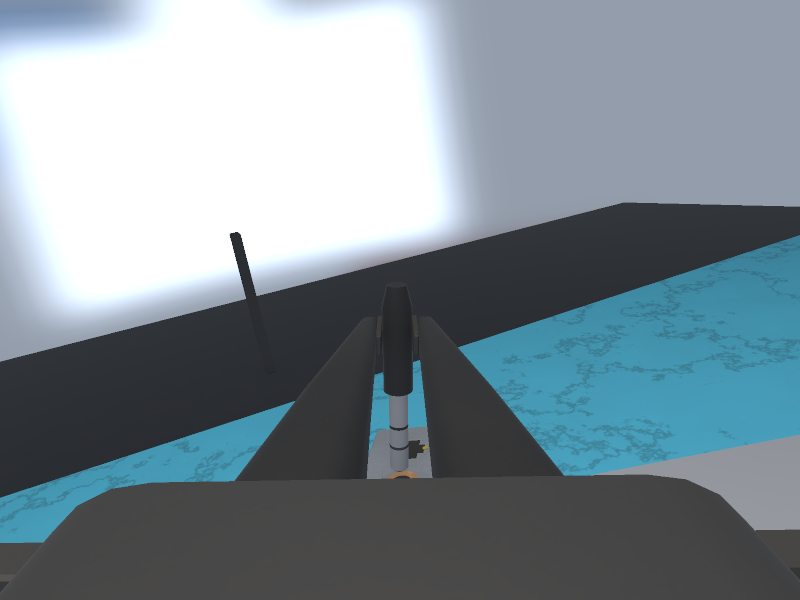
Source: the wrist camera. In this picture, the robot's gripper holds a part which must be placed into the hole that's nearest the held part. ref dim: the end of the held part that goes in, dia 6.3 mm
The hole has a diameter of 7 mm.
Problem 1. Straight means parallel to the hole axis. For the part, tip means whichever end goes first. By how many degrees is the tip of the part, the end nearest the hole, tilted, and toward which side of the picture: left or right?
8.9° to the left
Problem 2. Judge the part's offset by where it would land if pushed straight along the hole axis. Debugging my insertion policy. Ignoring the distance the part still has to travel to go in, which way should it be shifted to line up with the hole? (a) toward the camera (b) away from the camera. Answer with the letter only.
a
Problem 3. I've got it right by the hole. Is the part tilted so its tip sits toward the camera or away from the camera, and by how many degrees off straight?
Tip away from the camera, 2.6°
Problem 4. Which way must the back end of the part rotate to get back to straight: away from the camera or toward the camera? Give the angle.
Away from the camera, 2.6°
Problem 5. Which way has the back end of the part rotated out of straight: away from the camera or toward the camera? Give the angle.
Toward the camera, 2.6°
